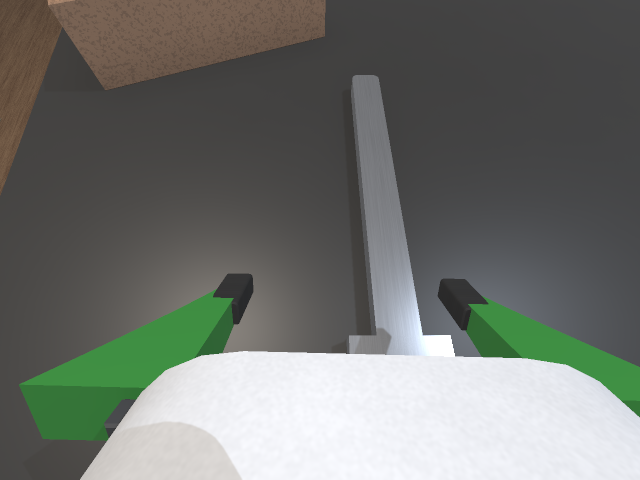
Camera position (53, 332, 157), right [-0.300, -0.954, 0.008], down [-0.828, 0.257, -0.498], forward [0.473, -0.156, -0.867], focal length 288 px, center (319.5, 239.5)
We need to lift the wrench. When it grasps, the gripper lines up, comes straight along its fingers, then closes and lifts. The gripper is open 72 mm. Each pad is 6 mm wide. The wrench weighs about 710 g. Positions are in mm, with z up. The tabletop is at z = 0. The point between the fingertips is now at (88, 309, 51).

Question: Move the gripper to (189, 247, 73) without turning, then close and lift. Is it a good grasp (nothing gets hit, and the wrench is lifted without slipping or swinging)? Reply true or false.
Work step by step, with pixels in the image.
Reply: Open fingertips: (326, 61) and (464, 64)
Their height above the table: 73 mm
Way in: clear.
Between the pads: nothing. They close 75 mm to the side of it.
Answer: false
